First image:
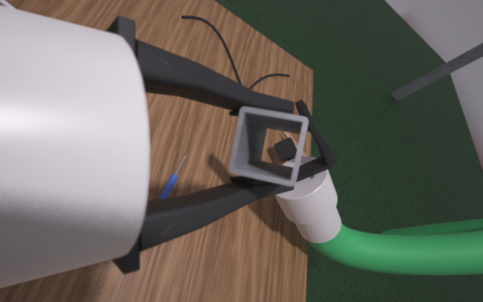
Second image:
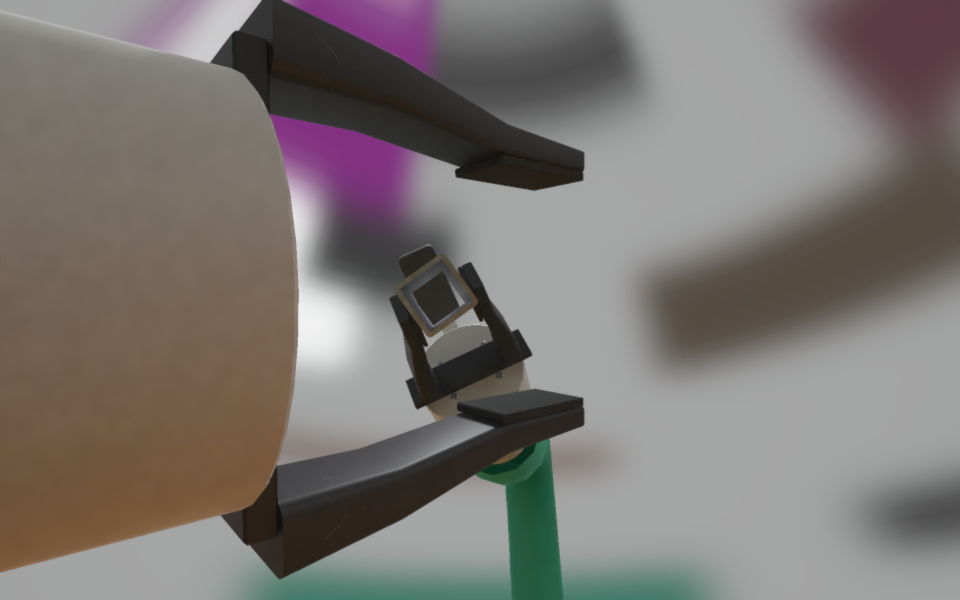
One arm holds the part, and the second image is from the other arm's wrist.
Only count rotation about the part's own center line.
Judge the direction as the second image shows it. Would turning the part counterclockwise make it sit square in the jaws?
no
